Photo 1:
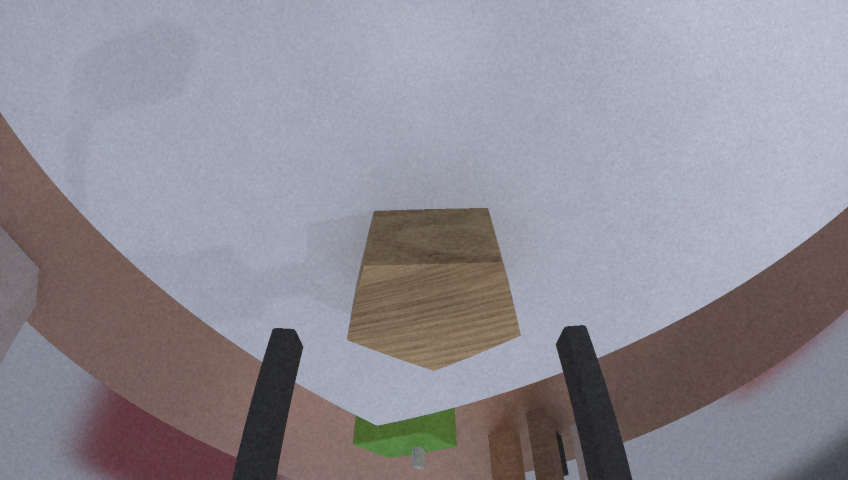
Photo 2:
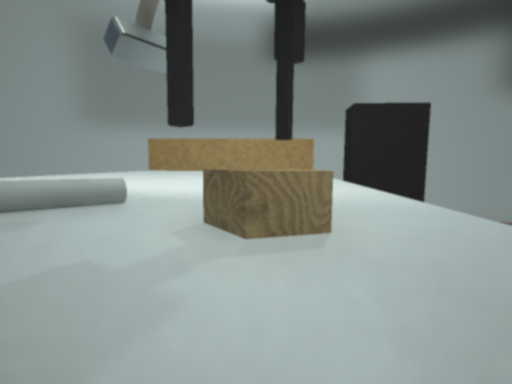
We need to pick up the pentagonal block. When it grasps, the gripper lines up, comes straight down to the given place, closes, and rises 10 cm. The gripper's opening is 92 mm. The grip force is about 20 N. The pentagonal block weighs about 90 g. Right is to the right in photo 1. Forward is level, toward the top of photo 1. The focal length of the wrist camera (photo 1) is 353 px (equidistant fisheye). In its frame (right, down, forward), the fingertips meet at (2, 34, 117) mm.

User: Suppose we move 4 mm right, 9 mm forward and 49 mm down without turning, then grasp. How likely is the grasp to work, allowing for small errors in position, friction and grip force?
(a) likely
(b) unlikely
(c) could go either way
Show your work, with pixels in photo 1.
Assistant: Open fingertips: (331, 233) and (542, 232)
Their height above the table: 9 mm
Way in: clear.
The fingers overlap it by 25 mm from their tips.
Width at the pads: 56 mm
Once gripped, the pads press on it about 20° from head-on.
Weight: about 90 g
Center of mass: (432, 292), 31 mm horizontally from the middle of where it's gripped
The pads can hold that.
Answer: a

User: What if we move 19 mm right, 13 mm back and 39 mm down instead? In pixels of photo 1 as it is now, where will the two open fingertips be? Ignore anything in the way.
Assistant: (368, 284) and (567, 280)

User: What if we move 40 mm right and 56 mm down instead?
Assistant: (415, 237) and (600, 236)

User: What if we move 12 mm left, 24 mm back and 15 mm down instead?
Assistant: (297, 340) and (509, 341)

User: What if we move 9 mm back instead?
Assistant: (305, 350) and (550, 348)

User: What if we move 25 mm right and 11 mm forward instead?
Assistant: (365, 320) and (628, 310)

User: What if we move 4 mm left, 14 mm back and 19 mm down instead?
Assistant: (309, 319) and (529, 318)

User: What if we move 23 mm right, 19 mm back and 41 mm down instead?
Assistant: (377, 289) and (568, 285)
